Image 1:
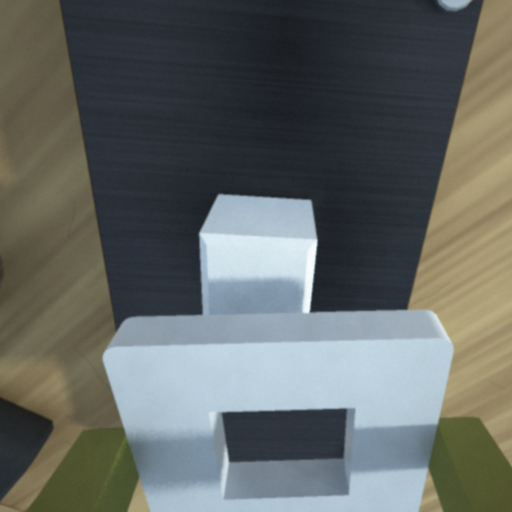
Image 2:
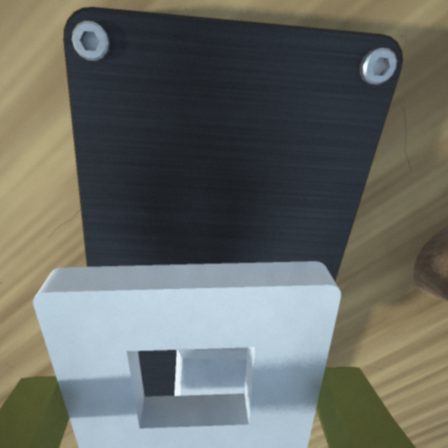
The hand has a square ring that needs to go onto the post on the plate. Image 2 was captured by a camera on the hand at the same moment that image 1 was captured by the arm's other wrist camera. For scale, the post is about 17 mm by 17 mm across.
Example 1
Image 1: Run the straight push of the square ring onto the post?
No. Turn the square ring 5° clockwise, as seen from its tail end. Shift the square ring 5.5 mm to the left and 17.6 mm nearer to the camera. Then push it straight on.
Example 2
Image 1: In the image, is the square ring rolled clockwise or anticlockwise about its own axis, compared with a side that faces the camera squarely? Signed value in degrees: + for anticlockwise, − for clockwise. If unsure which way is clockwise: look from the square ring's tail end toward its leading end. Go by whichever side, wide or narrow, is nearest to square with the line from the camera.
2
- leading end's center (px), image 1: (285, 421)
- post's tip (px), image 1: (256, 290)
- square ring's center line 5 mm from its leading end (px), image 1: (284, 452)
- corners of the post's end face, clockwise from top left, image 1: (206, 245), (308, 250), (300, 329), (209, 325)
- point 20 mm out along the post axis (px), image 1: (241, 400)
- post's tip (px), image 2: (213, 382)
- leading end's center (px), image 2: (193, 360)
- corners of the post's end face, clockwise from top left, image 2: (182, 358), (249, 360), (241, 403), (179, 402)
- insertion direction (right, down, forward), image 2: [-0.03, -0.44, 0.90]
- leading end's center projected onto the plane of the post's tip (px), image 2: (193, 322)
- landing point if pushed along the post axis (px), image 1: (285, 376)
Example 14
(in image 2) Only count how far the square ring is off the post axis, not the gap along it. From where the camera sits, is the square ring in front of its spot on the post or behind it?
in front
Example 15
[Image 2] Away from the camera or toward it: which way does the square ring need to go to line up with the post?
away
